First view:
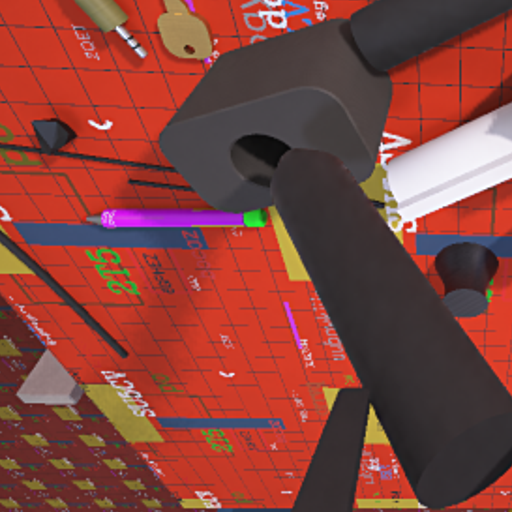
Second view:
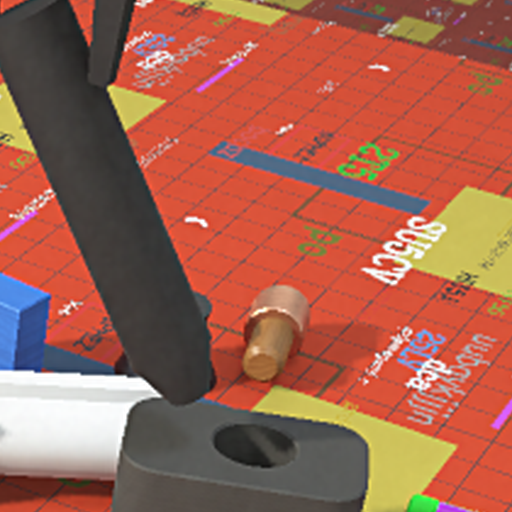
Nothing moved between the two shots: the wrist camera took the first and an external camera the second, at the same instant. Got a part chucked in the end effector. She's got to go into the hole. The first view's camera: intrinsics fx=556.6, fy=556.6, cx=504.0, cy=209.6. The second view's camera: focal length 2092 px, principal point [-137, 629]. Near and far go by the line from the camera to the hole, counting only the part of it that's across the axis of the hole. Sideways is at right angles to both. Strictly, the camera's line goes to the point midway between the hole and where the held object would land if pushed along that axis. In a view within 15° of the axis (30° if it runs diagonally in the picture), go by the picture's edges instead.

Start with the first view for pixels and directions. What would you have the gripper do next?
Tilt the part's back end 23.0° to the left and 21.3° away from the viewer, pivoting on its tip. Move the part 9.4 mm to the left and 19.2 mm away from the viewer. Then guide it straight in.

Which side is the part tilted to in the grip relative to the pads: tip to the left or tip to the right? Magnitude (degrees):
left, 29.9°
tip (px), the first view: [298, 164]
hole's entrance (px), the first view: [265, 163]
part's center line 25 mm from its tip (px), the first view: [321, 203]
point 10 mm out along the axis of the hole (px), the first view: [256, 181]
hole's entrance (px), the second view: [255, 443]
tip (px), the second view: [190, 395]
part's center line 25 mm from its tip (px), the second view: [156, 318]
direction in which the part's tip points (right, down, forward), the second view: [0.43, 0.81, 0.39]
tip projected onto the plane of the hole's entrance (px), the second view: [182, 442]
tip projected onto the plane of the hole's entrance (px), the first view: [309, 136]

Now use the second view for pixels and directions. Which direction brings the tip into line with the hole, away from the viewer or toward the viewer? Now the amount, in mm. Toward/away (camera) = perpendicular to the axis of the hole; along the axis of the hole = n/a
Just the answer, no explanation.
away, 6.2 mm

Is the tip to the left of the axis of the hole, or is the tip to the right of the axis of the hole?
left

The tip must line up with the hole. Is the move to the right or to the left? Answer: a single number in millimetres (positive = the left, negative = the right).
-20.5
